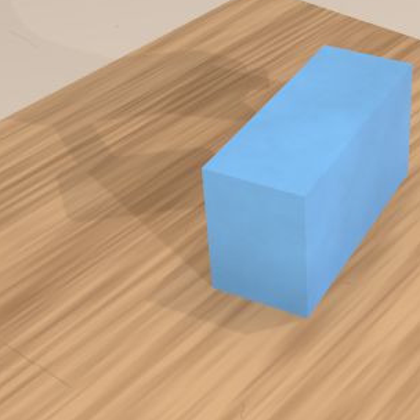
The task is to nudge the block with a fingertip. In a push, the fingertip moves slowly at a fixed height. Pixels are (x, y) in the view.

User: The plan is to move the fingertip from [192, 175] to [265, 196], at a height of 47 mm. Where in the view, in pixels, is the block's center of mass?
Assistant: [316, 171]

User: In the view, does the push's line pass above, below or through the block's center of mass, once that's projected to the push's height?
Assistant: Below it

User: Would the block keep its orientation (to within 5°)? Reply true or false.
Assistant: false
